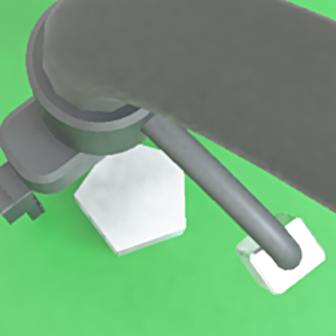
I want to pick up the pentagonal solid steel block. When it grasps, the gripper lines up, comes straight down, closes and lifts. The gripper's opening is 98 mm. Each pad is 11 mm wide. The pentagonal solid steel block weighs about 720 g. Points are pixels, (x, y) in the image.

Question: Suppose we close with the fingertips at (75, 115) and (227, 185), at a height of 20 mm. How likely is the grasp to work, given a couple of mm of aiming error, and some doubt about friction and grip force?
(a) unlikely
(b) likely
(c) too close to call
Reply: a
